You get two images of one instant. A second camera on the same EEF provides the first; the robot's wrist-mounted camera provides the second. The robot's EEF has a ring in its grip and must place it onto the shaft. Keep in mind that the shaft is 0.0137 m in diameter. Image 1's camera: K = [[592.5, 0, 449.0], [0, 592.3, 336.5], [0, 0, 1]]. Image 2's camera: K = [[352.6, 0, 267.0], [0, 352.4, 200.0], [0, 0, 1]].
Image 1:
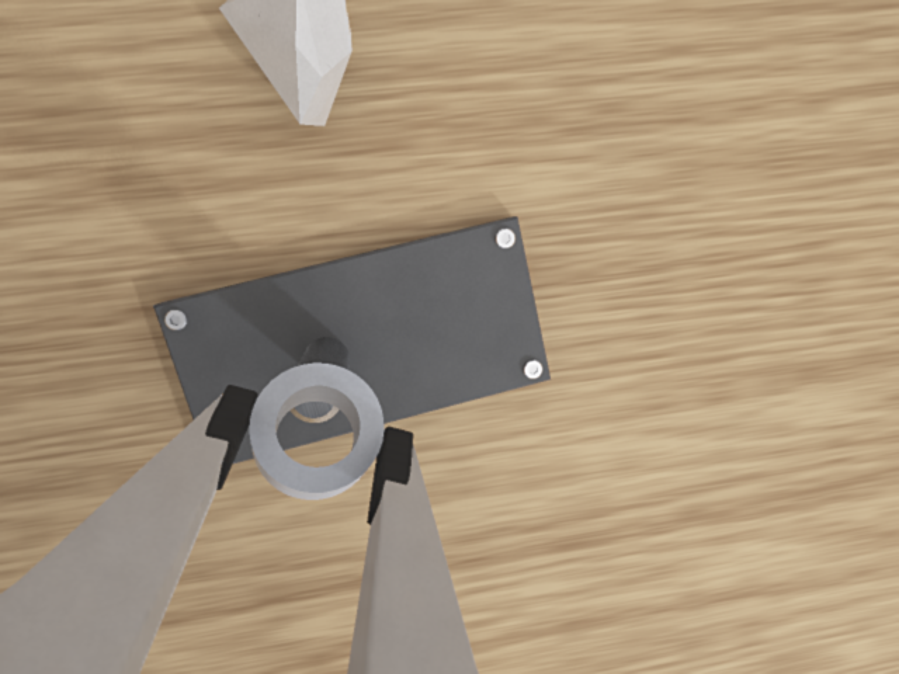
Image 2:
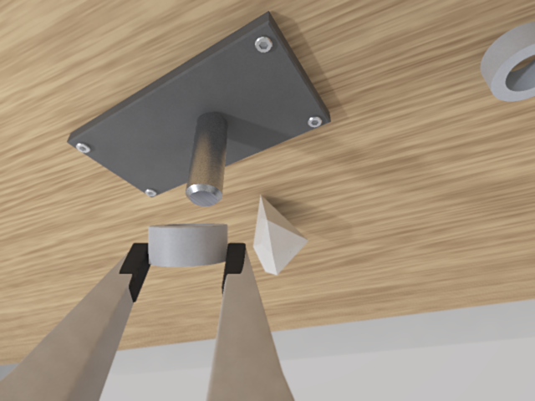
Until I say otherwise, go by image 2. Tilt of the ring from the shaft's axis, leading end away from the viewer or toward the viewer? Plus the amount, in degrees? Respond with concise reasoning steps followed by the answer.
If it were straight, the ring would be seen about 60° from end-on
It's seen about 92° from end-on
Its back end leans 92 - 60 = 32° away from the viewer, so its leading end points toward the viewer
Final answer: toward, 32 degrees
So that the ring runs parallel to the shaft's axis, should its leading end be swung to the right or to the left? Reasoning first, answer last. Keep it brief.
Leading end at (189, 224)
10 mm back along its center line: (189, 254)
If it were straight, that would be at (185, 251)
The difference has a component of 4.2 px to the right
At about 3.1 px/mm, that's 4.2 / 3.1 = 1.4 mm
Its back end leans asin(1.4 / 10) = 8° that way, so its leading end points to the left
Final answer: right
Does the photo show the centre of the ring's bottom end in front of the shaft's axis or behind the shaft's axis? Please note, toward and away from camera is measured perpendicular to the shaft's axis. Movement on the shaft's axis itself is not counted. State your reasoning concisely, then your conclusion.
Image 2: leading end at (189, 224), shaft at (203, 198)
Image 1: leading end at (315, 438), shaft at (313, 397)
Let g be the gap along the axis, d the offset away from image 2's camera, and s the offset to the right in image 2
s ≈ -3.8 mm
In image 2 it looks 9.3 mm out along the axis: 0.83 g + 0.56 d + 0.01 s = 9.3
In image 1 it looks 8.1 mm out along the axis: 0.31 g - 0.94 d - 0.17 s = 8.1
Solving: g = 13.6 mm, d = -3.5 mm
Final answer: in front
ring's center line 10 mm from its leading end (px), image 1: (318, 427)
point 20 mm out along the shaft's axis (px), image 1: (303, 426)
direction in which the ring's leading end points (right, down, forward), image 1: [-0.26, 0.36, 0.90]
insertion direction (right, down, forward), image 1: [-0.12, -0.19, 0.97]
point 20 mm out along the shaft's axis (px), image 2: (197, 247)
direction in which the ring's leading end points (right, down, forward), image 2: [-0.01, -1.00, 0.02]
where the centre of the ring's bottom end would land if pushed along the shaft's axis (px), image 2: (193, 192)
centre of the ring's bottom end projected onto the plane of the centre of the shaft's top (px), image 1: (320, 417)
